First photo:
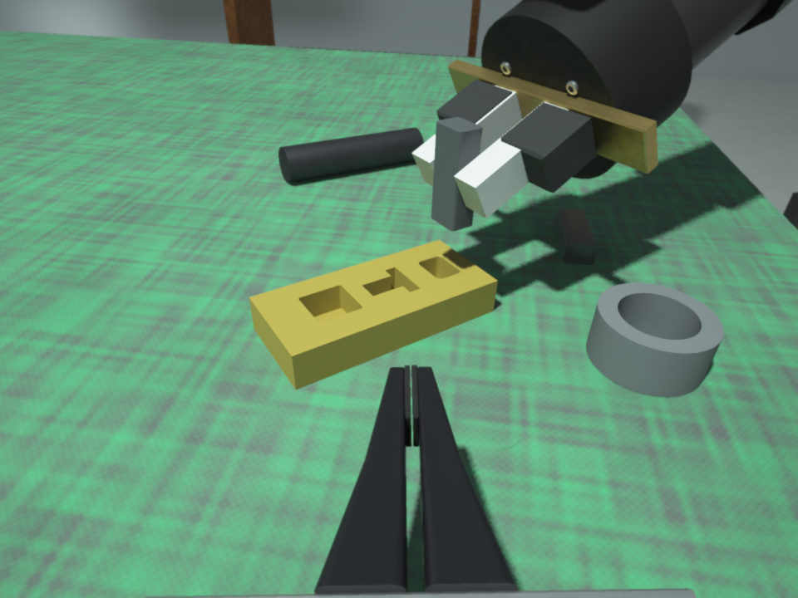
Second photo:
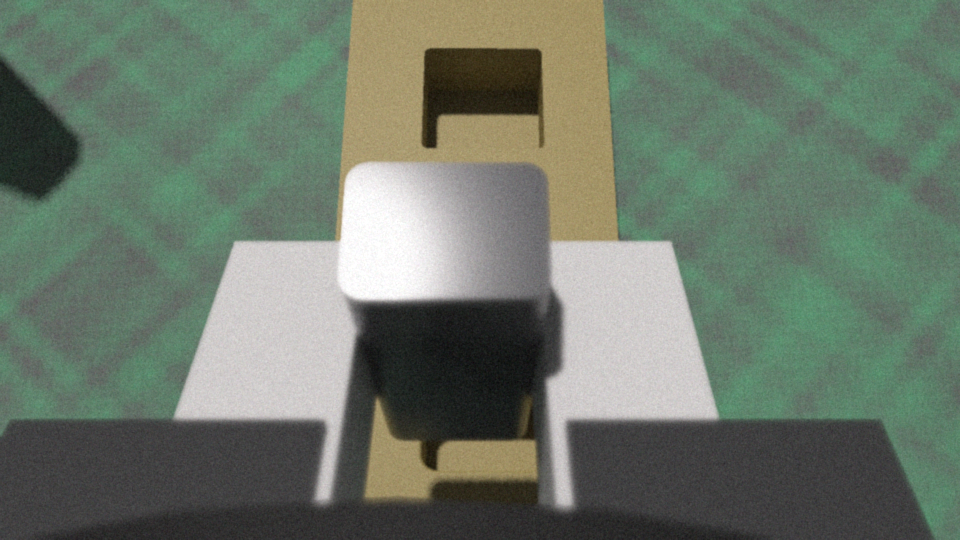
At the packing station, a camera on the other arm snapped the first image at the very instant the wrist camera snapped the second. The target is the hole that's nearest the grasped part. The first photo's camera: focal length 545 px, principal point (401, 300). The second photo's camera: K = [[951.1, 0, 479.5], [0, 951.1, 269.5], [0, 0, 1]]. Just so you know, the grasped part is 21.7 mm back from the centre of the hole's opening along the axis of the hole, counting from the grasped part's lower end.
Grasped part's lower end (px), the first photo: (451, 221)
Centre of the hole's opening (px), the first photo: (439, 266)
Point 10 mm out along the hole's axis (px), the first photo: (440, 245)
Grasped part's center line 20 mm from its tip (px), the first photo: (455, 172)
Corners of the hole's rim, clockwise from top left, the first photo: (417, 262), (439, 255), (462, 271), (439, 279)
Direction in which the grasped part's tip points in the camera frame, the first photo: [-0.02, 0.82, 0.58]
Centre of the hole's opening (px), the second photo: (482, 425)
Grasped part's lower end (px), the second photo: (457, 390)
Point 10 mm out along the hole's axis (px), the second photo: (482, 402)
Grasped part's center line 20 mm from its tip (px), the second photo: (452, 321)
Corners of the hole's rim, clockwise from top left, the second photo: (422, 381), (541, 381), (544, 470), (420, 470)
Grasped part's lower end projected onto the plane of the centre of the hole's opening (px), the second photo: (461, 441)
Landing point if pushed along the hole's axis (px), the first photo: (447, 268)
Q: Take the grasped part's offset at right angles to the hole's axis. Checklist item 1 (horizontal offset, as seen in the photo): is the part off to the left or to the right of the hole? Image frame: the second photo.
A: Left
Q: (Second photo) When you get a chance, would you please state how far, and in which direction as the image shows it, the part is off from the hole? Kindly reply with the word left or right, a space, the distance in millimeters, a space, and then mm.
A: left 2.7 mm
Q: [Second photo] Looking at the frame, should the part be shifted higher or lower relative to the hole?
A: Higher
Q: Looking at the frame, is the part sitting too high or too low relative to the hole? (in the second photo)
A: Too low
